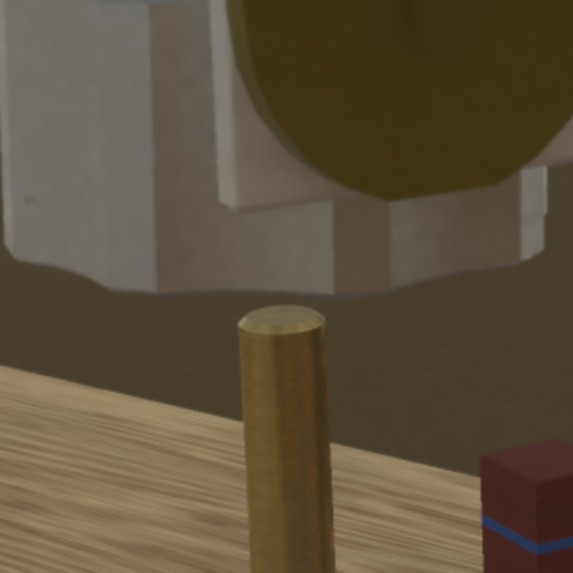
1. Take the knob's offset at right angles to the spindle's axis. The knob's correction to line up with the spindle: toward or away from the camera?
Away
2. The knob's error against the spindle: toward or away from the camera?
Toward
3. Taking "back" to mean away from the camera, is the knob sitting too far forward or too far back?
too far forward
